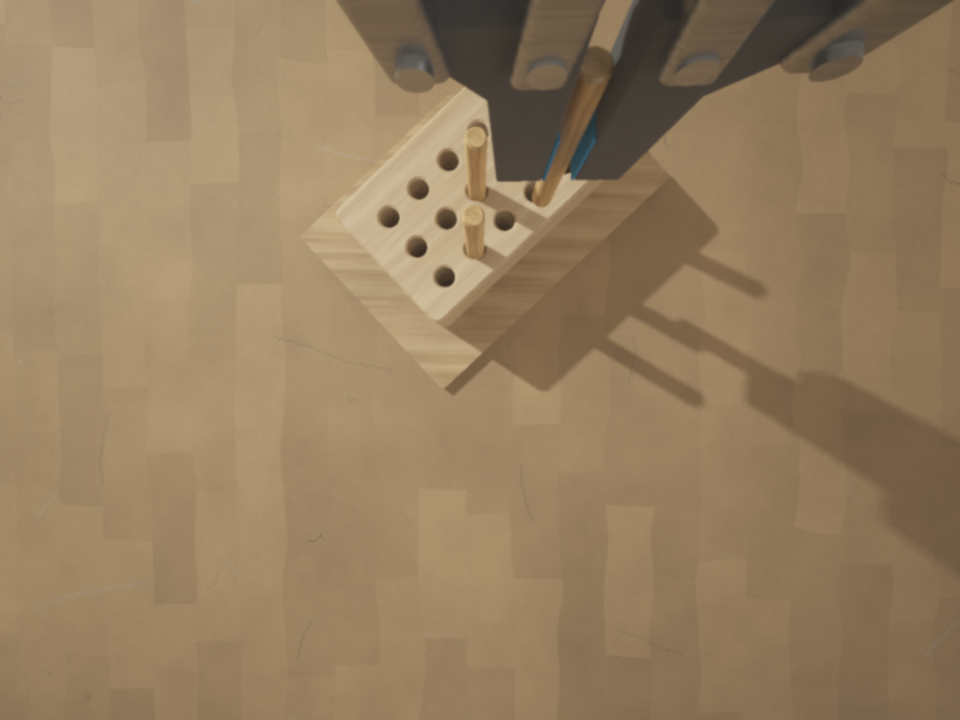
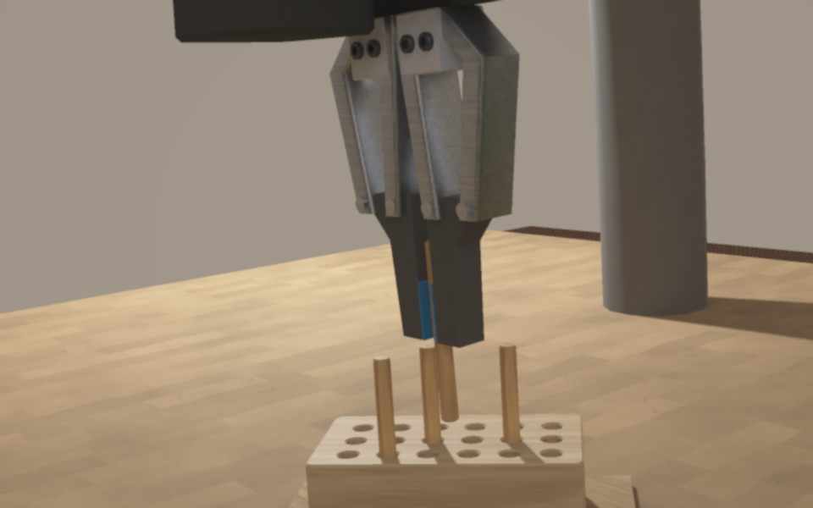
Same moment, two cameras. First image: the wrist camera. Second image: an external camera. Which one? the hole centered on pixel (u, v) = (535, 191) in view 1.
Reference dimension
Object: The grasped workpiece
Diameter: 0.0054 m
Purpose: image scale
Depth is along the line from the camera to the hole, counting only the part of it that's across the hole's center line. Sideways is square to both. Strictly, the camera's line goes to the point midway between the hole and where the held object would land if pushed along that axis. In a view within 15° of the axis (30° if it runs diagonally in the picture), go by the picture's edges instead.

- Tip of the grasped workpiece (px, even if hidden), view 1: (541, 198)
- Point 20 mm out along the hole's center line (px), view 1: (546, 161)
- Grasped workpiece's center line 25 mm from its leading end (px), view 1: (557, 158)
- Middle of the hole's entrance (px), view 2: (468, 453)
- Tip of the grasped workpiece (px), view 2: (450, 420)
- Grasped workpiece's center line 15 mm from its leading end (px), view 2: (445, 372)
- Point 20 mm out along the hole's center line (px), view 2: (465, 390)
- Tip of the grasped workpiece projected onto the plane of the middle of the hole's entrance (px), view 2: (452, 459)
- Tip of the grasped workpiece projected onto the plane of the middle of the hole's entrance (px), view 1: (535, 213)
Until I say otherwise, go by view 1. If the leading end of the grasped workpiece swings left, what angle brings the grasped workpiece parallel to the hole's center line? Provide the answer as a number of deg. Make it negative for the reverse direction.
0
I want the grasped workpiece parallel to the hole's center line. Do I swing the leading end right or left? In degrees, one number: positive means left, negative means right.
0
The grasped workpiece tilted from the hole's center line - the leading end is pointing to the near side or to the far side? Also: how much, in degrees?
2 degrees to the far side
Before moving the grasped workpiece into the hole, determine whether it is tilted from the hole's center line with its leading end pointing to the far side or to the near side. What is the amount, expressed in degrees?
2 degrees to the far side
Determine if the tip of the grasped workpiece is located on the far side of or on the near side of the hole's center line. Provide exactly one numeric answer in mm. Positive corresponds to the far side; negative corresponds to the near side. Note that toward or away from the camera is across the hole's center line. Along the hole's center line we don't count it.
-6
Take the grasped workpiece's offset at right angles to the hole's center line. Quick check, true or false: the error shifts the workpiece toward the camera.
True
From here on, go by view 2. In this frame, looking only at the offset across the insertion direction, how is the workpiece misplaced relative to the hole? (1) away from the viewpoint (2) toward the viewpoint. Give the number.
2
